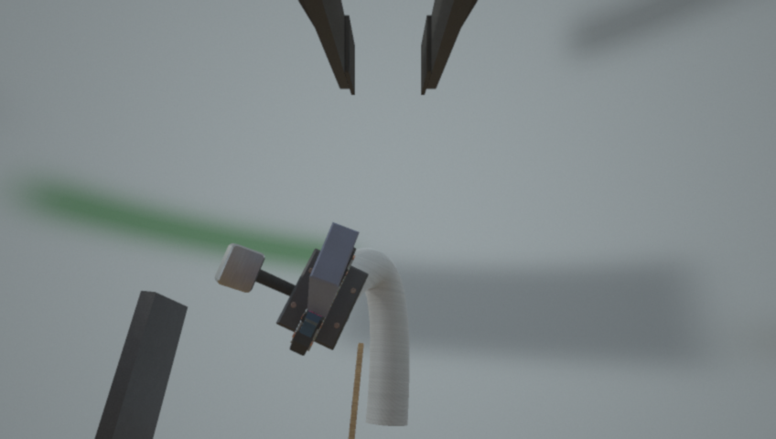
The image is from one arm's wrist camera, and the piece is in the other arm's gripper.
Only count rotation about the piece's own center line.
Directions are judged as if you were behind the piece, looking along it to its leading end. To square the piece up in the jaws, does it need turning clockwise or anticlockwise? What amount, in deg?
Anticlockwise, 5 degrees
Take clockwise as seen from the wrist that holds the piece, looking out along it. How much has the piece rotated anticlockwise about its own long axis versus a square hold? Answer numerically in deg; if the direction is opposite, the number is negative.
-5
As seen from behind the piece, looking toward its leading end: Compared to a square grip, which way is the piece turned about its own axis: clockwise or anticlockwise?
Clockwise
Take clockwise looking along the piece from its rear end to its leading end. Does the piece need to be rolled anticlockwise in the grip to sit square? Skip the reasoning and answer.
Yes
